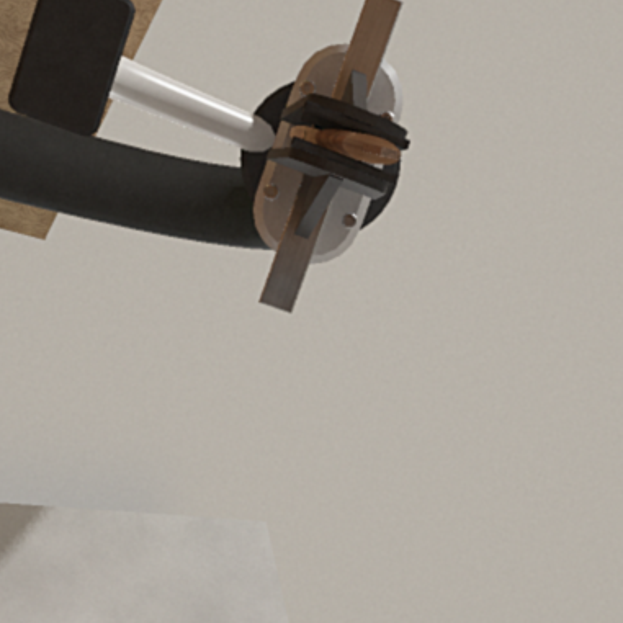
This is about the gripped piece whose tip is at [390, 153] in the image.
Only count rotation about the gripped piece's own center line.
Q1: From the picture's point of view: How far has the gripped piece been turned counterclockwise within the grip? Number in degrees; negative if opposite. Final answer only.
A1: 7
